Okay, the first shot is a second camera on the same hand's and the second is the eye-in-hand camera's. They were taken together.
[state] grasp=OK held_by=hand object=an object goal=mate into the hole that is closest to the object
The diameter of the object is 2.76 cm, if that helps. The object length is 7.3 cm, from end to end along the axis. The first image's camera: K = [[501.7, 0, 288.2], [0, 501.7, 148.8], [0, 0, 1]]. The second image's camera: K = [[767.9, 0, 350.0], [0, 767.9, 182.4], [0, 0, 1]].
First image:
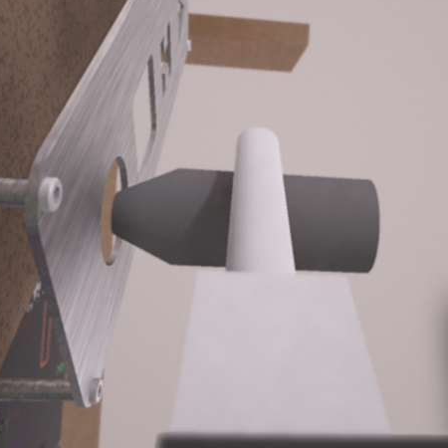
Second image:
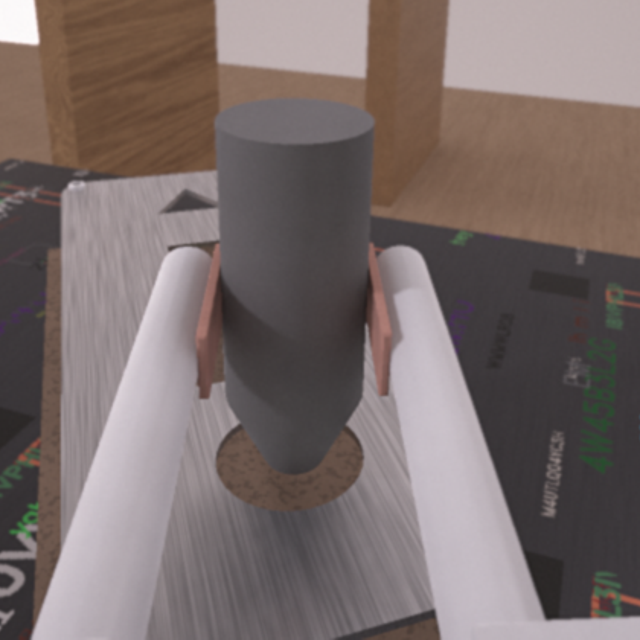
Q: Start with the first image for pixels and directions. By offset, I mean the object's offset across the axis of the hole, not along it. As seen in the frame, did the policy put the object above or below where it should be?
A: Below
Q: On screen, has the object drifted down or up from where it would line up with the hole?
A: Down
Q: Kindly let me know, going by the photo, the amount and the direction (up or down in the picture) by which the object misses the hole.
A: Down, 1 mm
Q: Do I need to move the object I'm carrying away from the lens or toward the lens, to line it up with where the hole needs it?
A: I need to move it toward the lens.
